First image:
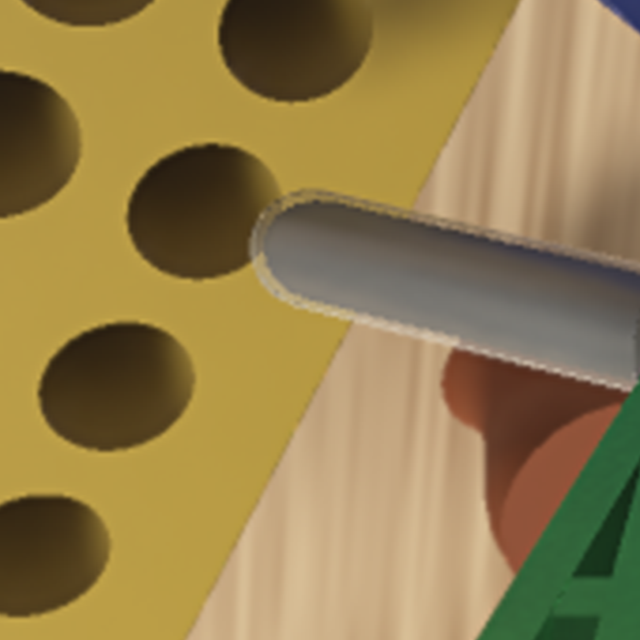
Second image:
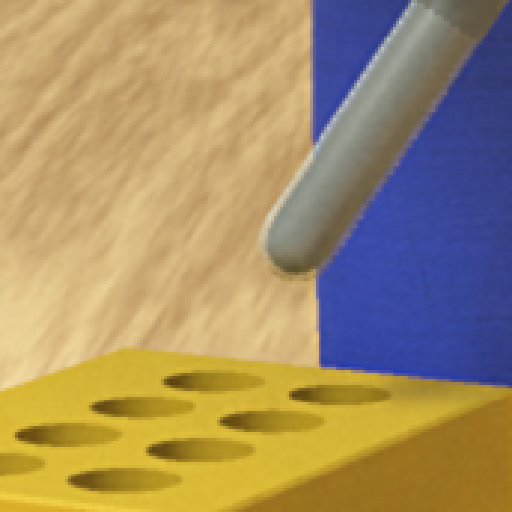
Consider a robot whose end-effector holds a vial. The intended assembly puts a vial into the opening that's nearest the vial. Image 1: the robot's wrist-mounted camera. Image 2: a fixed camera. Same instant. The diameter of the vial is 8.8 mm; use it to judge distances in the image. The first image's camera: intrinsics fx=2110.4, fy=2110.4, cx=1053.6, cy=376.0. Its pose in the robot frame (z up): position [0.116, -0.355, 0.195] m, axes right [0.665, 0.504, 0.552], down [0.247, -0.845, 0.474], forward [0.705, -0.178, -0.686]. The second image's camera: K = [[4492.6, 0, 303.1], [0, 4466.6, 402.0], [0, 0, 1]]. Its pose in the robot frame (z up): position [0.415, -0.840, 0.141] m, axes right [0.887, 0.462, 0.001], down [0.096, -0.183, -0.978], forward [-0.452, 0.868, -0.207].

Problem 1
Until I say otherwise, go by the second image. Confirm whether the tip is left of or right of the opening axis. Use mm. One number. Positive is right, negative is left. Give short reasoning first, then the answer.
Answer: Tip at [276, 275], opening at [272, 421]
Gap along the axis ≈ 15.7 mm
Pushed straight in, it lands at [276, 411]
Its miss has a component of 3.8 px right
Scale that way ≈ 8.95 px/mm
Offset = 3.8 / 8.95 = 0.4 mm
=> 0.4

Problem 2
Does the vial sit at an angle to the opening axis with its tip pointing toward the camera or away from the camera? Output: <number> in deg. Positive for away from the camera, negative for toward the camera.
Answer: -6

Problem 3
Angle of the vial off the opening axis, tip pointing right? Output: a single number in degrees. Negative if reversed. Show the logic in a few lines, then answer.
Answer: Tip at [276, 275]
30 mm back along its center line: [425, 52]
If it were straight, that would be at [275, 8]
The difference has a component of 150.4 px right
At about 9.04 px/mm, that's 150.4 / 9.04 = 16.6 mm
Its tail end leans asin(16.6 / 30) = 34° that way, so its tip points left
=> -34

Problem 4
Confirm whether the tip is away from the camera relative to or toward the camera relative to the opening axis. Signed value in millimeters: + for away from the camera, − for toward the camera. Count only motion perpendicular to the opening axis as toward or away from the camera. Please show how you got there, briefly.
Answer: The second image: tip at [276, 275], opening at [272, 421]
The first image: tip at [266, 237], opening at [206, 212]
Let g be the gap along the axis, d the offset away from the second image's camera, and s the offset to the right in the second image
s ≈ 0.4 mm
In the second image it looks 16.5 mm out along the axis: 0.98 g + 0.21 d = 16.5
In the first image it looks 3.7 mm out along the axis: 0.49 g - 0.79 d + 0.37 s = 3.7
Solving: g = 15.7 mm, d = 5.2 mm
=> 5.2
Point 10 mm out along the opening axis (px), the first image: [242, 267]
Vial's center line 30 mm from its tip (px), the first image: [616, 322]
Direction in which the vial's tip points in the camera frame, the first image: [-0.93, -0.22, 0.31]
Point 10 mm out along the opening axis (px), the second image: [272, 333]
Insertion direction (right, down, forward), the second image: [0.00, 0.98, 0.21]
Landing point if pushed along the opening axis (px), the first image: [207, 152]
